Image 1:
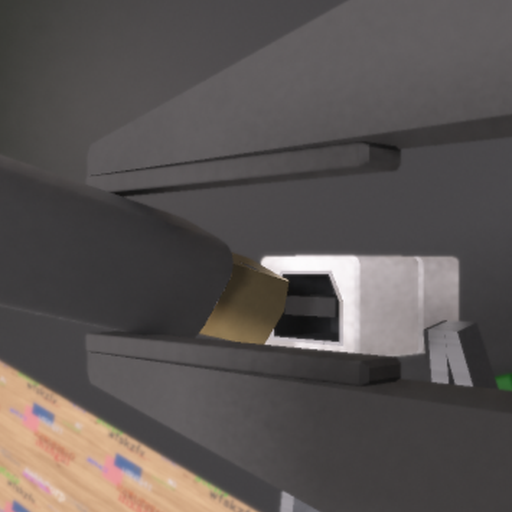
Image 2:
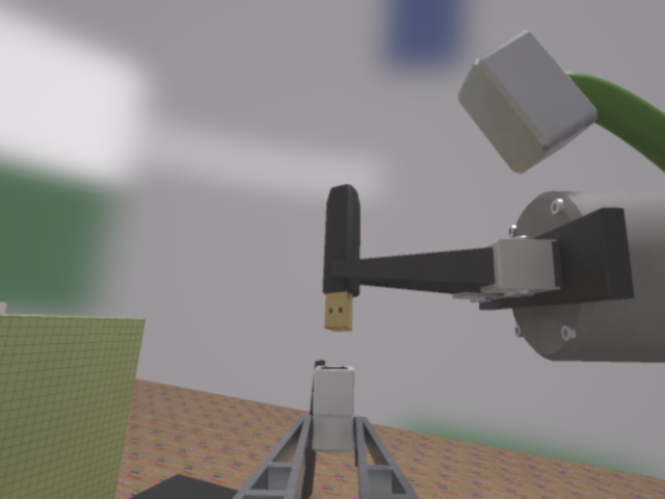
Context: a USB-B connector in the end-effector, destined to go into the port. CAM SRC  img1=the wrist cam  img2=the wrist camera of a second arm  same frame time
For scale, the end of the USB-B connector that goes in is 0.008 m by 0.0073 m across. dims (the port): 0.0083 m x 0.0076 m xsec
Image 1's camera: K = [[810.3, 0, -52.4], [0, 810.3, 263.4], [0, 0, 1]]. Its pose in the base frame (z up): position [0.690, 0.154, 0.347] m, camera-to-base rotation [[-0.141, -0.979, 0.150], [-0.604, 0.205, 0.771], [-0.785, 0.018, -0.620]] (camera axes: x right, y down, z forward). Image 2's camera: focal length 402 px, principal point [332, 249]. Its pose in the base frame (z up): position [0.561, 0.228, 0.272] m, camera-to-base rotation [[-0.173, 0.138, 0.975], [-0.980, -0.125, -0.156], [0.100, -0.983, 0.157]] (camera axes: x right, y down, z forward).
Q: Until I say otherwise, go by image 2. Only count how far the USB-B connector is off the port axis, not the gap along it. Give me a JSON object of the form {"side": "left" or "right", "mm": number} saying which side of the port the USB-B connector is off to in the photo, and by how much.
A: {"side": "right", "mm": 2}
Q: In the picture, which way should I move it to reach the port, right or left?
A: left
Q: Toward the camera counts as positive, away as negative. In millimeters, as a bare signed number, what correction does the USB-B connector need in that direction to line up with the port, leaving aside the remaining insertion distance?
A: 1
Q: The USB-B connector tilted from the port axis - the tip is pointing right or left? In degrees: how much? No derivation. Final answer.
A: 1 deg left
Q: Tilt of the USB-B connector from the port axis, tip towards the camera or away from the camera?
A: towards
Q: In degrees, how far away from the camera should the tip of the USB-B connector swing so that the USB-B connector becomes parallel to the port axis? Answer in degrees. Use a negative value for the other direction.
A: 11
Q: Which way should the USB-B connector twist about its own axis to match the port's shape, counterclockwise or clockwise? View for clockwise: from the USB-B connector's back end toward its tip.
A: counterclockwise
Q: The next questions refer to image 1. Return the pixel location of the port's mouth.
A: [305, 306]
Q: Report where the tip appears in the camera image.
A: [253, 299]
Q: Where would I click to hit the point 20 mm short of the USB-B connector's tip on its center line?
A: [123, 263]
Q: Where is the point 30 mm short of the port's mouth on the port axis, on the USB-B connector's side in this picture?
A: [121, 315]
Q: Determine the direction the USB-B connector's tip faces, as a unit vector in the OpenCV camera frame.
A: [0.81, 0.19, 0.55]
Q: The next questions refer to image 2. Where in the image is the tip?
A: [340, 329]
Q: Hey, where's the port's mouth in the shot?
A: [334, 367]
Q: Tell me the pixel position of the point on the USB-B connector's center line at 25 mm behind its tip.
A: [342, 258]
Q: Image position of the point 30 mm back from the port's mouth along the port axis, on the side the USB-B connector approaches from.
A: [335, 275]
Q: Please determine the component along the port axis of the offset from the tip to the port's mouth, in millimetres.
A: 12
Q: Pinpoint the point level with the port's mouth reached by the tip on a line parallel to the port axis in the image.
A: [339, 367]
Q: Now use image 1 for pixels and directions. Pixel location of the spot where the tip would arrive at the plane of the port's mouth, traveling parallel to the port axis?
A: [319, 297]
